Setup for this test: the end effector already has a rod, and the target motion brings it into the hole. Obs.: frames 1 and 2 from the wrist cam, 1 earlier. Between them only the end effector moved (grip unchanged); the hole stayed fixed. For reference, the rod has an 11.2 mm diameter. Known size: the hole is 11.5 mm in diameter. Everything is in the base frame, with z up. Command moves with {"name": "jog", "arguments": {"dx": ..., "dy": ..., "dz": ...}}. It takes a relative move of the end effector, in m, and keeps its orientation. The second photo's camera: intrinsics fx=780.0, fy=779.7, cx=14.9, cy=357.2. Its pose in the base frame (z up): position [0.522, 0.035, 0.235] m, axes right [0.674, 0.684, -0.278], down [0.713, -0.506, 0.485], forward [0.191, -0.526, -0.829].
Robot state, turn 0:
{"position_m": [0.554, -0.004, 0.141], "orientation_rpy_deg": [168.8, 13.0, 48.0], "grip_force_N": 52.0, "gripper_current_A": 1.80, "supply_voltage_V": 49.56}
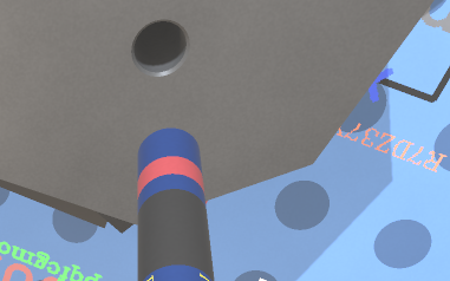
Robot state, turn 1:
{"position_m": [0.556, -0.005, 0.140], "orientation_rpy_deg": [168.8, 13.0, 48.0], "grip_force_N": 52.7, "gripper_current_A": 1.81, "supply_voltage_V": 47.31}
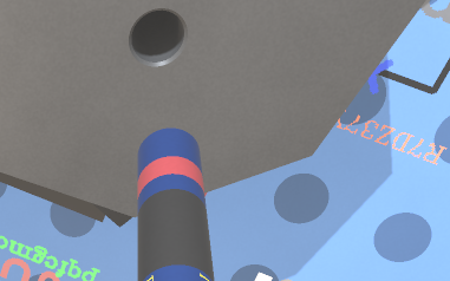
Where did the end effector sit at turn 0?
[0.554, -0.004, 0.141]
